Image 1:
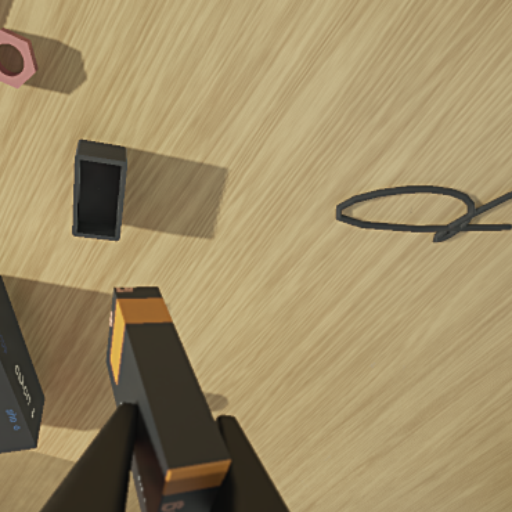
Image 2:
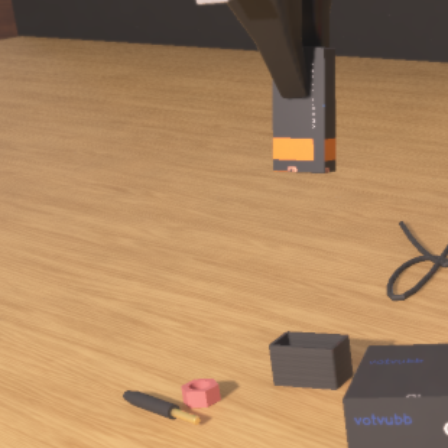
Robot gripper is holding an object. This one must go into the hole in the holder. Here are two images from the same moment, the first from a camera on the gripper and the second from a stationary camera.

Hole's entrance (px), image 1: [98, 200]
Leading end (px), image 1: [130, 324]
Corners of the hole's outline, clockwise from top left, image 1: [79, 159], [122, 166], [115, 237], [76, 232]
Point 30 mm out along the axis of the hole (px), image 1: [96, 232]
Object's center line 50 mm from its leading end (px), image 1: [178, 476]
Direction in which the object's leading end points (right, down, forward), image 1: [-0.32, -0.64, 0.70]
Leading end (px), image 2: [304, 171]
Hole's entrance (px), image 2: [308, 340]
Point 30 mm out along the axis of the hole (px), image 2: [301, 281]
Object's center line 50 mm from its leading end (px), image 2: [303, 62]
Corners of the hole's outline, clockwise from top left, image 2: [272, 344], [287, 332], [344, 335], [330, 348]
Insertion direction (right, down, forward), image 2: [0.08, 0.93, 0.35]
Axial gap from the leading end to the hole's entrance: 81 mm
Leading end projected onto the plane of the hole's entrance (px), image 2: [323, 332]
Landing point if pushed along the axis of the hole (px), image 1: [125, 210]
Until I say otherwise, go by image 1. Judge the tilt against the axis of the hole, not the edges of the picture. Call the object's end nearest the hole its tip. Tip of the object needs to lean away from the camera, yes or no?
Yes
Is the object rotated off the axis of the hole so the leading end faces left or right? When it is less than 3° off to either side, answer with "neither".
Left
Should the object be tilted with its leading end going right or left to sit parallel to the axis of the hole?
Right
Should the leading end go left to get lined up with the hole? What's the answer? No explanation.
Yes
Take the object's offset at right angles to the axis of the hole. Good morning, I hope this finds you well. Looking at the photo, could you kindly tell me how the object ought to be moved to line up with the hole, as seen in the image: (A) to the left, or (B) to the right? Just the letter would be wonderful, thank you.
A
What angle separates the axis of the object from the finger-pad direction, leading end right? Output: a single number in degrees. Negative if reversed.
-17.8
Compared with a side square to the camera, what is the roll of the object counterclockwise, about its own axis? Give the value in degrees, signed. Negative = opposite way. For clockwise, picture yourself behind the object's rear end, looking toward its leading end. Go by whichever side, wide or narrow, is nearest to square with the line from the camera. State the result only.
-19.5
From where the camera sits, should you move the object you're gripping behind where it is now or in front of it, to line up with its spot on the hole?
In front
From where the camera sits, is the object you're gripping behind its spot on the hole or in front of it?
Behind
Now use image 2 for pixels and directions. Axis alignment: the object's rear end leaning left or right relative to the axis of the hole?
Right
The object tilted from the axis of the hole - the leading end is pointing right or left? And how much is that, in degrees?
Left, 6.3°
